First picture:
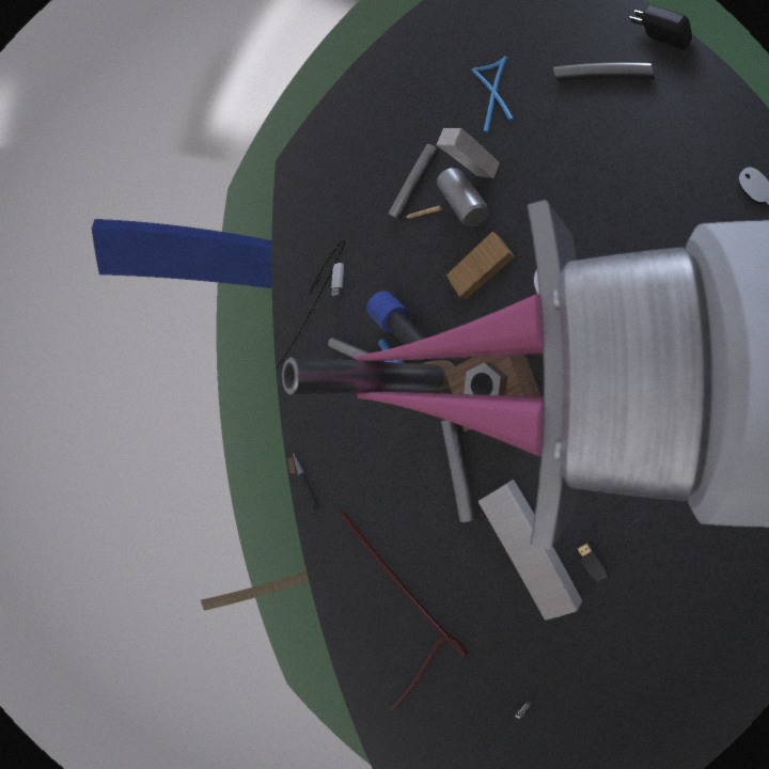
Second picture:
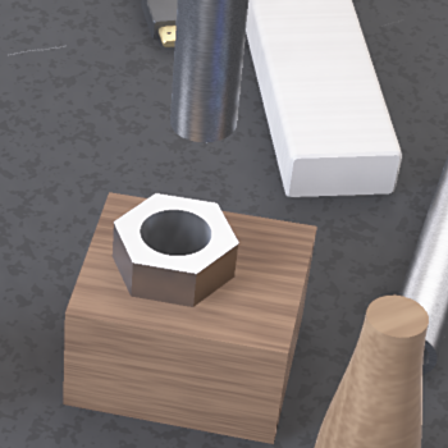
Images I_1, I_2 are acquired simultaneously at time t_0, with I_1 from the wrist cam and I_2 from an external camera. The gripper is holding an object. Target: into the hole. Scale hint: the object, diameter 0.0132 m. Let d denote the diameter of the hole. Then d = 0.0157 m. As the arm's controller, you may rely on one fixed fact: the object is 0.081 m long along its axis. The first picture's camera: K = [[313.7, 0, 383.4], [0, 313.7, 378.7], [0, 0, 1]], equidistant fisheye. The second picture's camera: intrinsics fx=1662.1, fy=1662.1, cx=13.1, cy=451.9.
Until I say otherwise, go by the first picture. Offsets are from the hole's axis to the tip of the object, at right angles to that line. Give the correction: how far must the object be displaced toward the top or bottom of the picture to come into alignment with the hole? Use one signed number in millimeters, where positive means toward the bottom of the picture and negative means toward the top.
+6 mm
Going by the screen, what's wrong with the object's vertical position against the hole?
It's high
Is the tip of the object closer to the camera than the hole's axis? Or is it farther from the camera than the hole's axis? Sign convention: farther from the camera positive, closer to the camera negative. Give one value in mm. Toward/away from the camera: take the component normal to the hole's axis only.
7
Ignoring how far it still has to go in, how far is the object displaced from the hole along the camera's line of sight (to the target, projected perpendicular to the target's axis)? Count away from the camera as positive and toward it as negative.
+7 mm
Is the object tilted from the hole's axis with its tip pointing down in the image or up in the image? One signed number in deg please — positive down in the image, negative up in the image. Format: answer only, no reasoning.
0.9
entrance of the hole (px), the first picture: [481, 385]
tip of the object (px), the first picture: [434, 377]
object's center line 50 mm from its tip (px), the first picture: [357, 376]
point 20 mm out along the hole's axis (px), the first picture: [463, 386]
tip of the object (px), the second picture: [203, 121]
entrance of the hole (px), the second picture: [175, 232]
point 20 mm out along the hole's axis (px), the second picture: [182, 158]
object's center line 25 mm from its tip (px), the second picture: [212, 12]
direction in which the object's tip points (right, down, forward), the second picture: [0.02, 0.66, 0.75]
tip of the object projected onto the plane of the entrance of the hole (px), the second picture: [190, 258]
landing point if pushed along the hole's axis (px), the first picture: [471, 376]
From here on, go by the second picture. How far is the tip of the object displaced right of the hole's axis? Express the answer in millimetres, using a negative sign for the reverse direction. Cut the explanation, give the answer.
4
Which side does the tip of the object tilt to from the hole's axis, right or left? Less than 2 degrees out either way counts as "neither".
neither
